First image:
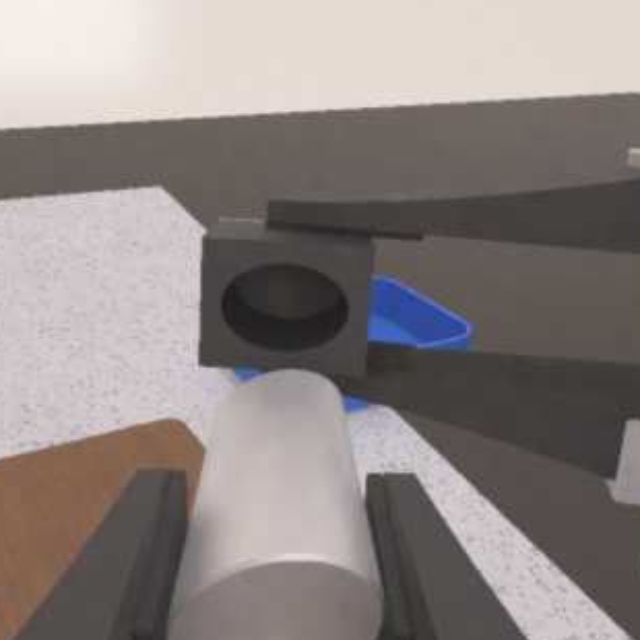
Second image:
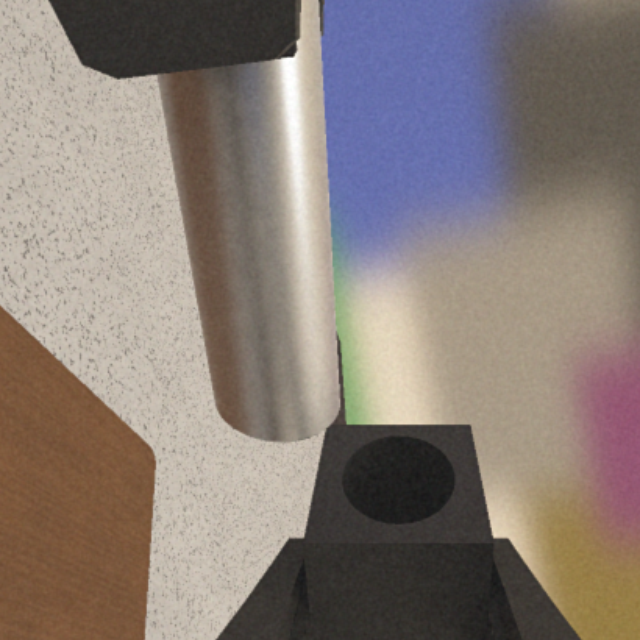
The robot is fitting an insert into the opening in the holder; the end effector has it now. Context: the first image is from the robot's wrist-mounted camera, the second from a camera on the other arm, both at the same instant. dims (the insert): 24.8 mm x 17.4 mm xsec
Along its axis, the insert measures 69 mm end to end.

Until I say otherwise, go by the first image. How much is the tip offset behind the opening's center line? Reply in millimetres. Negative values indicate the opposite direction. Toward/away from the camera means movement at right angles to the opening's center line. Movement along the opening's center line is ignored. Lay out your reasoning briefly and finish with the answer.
The first image: tip at (277, 416), opening at (284, 308)
The second image: tip at (277, 400), opening at (398, 475)
Let g be the gap along the axis, d the offset away from the first image's camera, and s the offset to the right in the first image
s ≈ 1.7 mm
In the first image it looks 19.9 mm out along the axis: 0.22 g + 0.98 d - 0.02 s = 19.9
In the second image it looks 10.9 mm out along the axis: 0.84 g + 0.05 d - 0.54 s = 10.9
Solving: g = 13.0 mm, d = 17.4 mm
Final answer: 17.4

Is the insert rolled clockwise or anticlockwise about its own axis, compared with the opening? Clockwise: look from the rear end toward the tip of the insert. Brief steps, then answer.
Across its tip, its midline runs from (218, 436) to (337, 396)
Matched to the opening, that would run from (214, 413) to (340, 419)
So it's rolled about 23° anticlockwise
Final answer: Anticlockwise

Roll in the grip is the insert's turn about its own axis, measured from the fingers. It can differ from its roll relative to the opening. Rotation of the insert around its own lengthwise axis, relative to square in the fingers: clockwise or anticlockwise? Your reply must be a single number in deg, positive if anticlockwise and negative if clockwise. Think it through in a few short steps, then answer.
Across its tip, its midline runs from (218, 436) to (337, 396)
Square in the fingers, that would run from (214, 415) to (340, 417)
So it's rolled about 21° anticlockwise
Final answer: 21

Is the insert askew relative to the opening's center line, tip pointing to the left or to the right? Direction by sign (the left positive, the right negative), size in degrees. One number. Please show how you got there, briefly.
Tip at (277, 416)
50 mm back along its center line: (275, 547)
If it were straight, that would be at (259, 548)
The difference has a component of 15.1 px to the right
At about 7.79 px/mm, that's 15.1 / 7.79 = 1.9 mm
Its rear end leans asin(1.9 / 50) = 2° that way, so its tip points to the left
Final answer: 2

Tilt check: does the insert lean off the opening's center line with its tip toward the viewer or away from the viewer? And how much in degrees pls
0 degrees

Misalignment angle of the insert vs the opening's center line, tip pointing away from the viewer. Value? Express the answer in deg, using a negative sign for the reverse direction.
0
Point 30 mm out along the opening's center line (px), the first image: (277, 348)
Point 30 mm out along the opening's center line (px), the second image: (398, 284)
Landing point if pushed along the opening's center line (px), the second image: (285, 475)
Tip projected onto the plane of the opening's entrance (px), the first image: (280, 394)

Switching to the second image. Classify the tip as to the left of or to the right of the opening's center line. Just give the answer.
Left

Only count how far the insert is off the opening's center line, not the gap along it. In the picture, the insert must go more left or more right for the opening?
More right

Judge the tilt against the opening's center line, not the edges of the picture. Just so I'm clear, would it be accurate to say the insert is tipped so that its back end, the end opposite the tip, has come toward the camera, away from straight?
Yes

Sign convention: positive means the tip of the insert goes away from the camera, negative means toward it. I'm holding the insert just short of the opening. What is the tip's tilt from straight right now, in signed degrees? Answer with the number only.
2
